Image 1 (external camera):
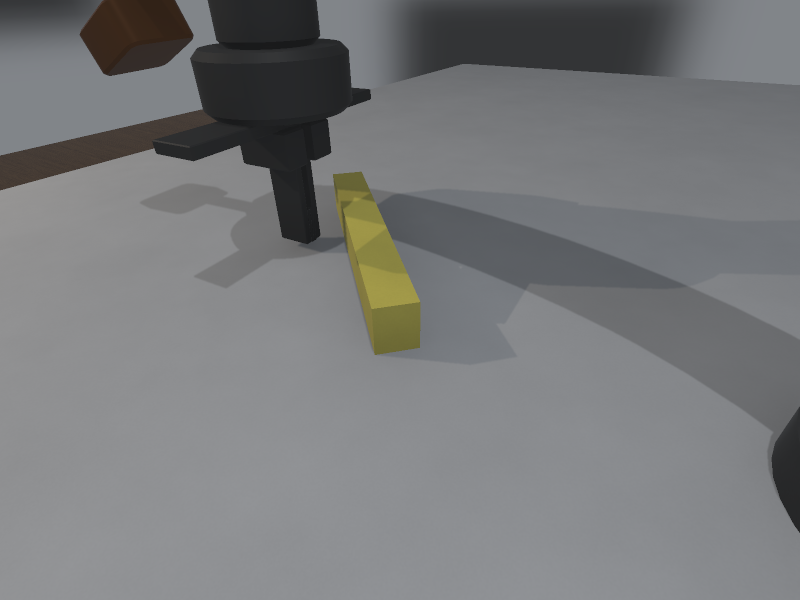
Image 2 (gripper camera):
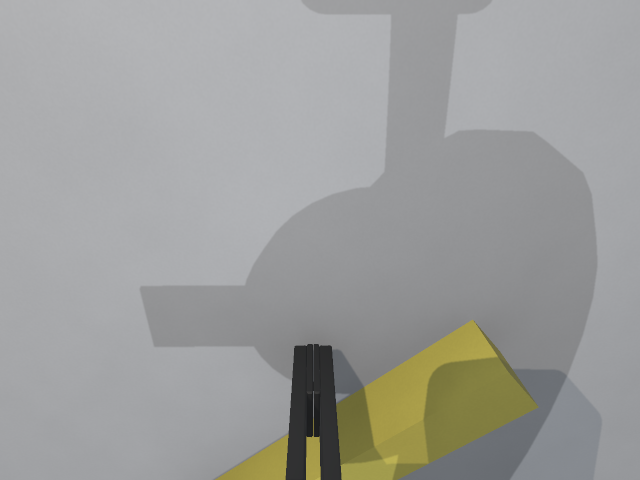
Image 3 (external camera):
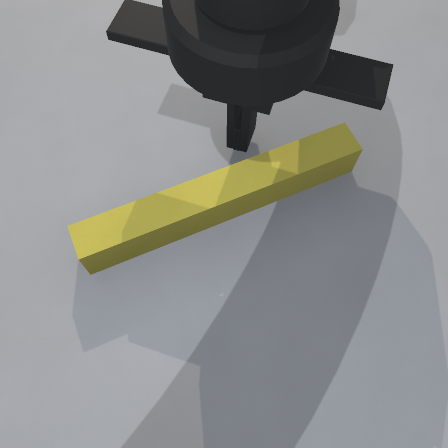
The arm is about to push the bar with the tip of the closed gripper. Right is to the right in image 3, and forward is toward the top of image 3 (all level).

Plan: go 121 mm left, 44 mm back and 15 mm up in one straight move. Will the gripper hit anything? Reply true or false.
false
